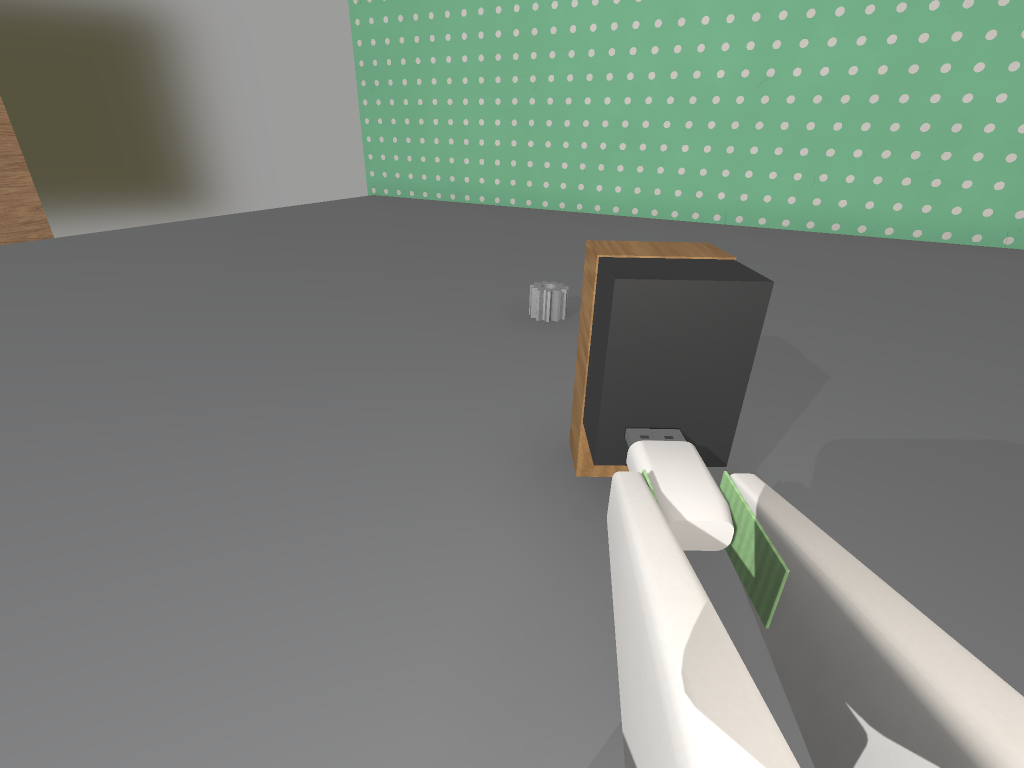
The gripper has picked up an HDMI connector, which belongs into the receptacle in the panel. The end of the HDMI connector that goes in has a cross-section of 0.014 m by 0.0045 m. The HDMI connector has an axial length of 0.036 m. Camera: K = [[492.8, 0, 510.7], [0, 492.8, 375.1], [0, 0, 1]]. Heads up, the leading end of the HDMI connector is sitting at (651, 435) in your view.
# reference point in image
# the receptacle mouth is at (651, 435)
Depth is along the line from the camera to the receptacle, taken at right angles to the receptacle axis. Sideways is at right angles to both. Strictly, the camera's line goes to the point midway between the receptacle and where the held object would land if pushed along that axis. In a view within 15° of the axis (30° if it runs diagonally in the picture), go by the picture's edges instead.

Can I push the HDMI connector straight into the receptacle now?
Yes. It's lined up and straight, so push it straight in.
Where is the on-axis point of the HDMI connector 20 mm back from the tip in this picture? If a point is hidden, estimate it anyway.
(673, 483)
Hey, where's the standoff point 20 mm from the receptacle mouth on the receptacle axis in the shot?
(674, 483)
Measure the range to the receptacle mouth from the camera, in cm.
13.7 cm
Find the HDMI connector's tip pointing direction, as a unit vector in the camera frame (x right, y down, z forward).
[0.00, -0.44, 0.90]
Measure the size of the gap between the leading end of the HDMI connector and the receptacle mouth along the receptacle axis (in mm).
0.2
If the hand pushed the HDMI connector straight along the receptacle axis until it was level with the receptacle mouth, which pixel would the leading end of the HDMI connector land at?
(651, 435)
